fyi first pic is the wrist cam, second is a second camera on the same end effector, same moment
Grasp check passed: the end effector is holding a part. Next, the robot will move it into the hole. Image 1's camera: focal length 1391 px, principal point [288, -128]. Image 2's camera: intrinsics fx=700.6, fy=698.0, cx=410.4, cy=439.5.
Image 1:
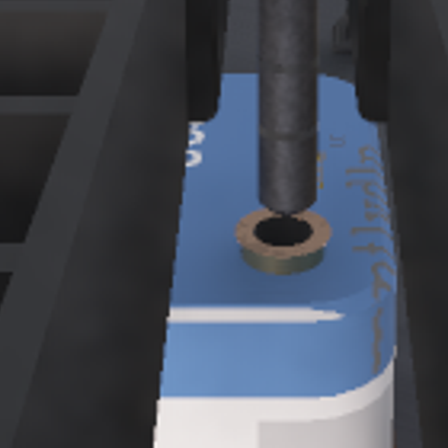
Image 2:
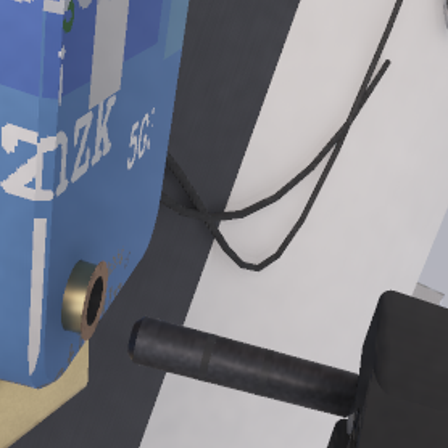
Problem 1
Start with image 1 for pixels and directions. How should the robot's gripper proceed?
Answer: Move the part 0.57 cm farther from the camera. Then push it straight in.
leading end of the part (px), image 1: [287, 205]
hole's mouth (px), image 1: [283, 231]
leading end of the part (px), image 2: [132, 337]
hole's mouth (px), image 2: [94, 301]
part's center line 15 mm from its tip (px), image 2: [249, 368]
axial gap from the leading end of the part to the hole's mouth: 0.64 cm
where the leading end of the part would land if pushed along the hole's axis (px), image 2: [80, 323]
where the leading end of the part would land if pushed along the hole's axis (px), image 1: [287, 258]

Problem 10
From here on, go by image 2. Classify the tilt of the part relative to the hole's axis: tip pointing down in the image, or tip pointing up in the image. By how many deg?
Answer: 0.0 degrees
